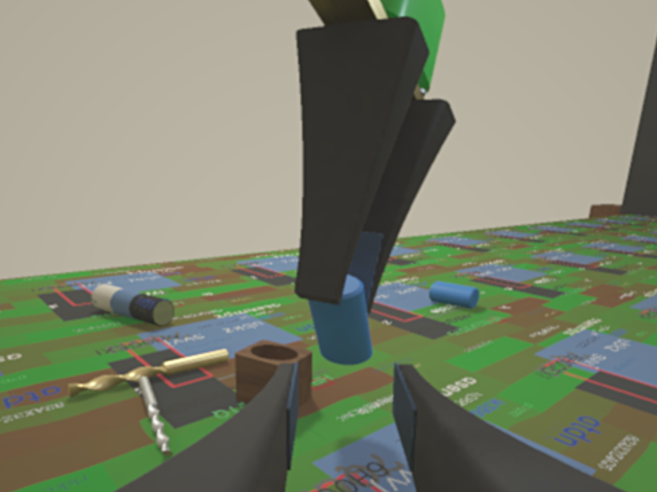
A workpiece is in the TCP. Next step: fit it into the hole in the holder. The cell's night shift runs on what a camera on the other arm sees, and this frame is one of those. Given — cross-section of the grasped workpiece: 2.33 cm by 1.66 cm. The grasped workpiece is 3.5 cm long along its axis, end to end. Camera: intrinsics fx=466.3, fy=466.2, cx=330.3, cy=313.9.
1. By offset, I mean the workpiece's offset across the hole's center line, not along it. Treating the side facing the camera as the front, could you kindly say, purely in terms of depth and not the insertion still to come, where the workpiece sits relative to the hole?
In front of it
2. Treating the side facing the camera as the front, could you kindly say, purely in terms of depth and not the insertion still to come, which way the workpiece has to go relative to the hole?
Toward the back
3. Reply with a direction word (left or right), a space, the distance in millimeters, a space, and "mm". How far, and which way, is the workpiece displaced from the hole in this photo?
right 31 mm
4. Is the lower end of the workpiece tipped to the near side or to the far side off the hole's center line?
Far side
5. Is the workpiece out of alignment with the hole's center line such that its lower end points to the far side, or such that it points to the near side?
Far side
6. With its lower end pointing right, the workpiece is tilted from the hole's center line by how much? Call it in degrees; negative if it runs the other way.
12
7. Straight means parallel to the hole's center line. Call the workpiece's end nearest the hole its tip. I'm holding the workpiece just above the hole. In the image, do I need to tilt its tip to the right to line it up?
No
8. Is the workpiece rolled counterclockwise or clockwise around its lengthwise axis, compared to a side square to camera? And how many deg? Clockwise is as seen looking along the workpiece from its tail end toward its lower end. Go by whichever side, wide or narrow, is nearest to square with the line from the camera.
33° clockwise
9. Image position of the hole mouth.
(274, 352)
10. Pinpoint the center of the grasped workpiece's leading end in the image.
(346, 352)
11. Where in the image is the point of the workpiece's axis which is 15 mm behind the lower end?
(340, 324)
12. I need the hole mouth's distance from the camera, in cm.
21.2 cm
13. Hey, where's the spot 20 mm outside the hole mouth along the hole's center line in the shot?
(273, 309)
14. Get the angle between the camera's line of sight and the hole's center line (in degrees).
68
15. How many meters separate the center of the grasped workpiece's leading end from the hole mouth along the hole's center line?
0.007 m
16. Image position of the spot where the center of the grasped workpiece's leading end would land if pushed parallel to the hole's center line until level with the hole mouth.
(345, 367)
